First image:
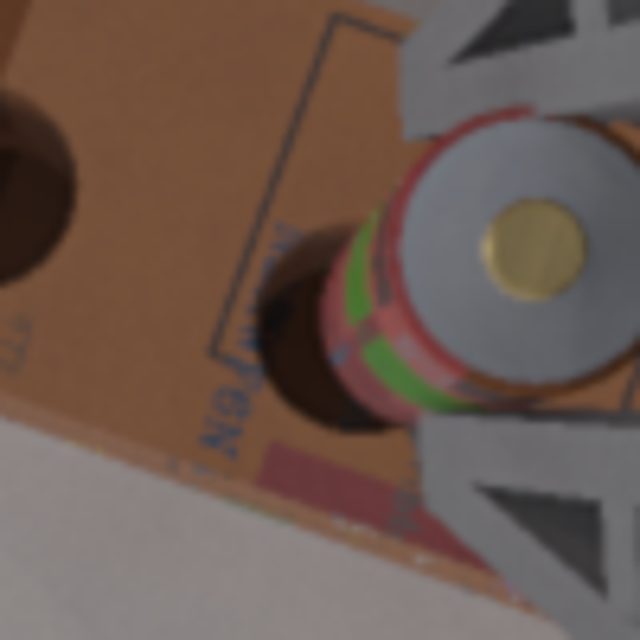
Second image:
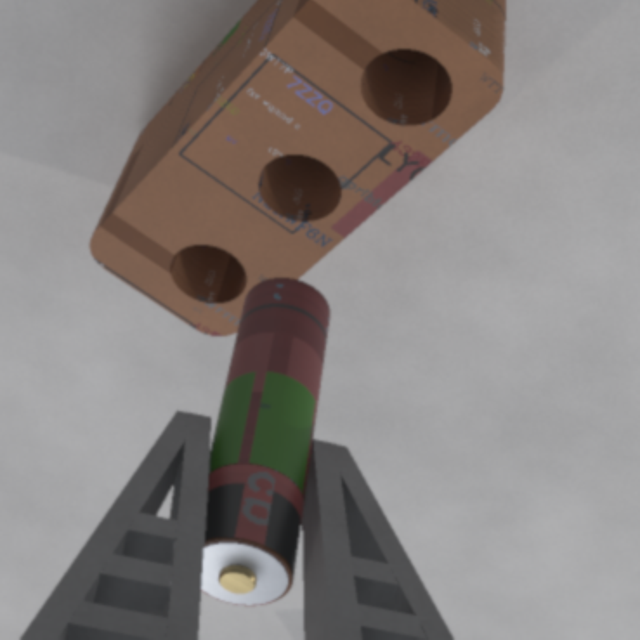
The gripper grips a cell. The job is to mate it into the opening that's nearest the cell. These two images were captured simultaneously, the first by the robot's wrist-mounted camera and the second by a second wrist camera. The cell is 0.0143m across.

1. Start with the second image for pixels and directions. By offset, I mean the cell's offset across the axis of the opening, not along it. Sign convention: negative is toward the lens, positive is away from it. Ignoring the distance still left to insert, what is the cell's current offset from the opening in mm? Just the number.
-3

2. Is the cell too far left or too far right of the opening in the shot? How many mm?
Right, 3 mm

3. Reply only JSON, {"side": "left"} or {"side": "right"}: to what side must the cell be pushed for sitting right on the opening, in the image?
{"side": "left"}

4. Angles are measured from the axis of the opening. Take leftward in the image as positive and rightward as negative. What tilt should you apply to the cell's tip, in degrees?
-2°

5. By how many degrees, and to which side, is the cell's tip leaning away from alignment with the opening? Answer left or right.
2 degrees, left
